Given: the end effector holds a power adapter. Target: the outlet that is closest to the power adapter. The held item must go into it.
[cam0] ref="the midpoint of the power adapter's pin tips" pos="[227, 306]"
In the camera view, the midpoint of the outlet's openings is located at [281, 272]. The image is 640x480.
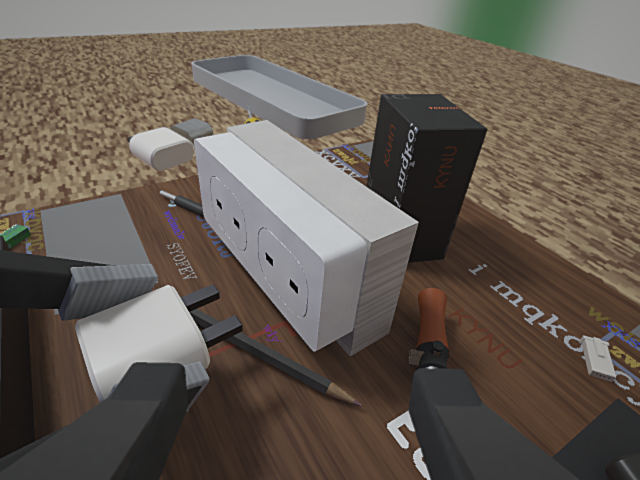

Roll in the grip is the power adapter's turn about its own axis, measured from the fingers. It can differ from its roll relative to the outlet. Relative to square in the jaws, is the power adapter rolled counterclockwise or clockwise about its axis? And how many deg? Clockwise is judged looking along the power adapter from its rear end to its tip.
13° counterclockwise
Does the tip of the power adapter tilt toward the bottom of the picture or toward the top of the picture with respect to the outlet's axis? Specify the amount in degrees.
1° up
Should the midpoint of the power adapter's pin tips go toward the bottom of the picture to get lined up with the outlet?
no
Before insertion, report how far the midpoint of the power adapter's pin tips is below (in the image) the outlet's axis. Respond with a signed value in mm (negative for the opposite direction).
4.8
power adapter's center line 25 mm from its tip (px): [171, 331]
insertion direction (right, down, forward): [0.81, -0.31, 0.50]
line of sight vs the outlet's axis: 67°
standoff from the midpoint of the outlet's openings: 28.7 mm
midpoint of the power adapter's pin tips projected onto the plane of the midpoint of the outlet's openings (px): [284, 282]
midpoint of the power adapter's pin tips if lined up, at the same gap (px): [224, 295]
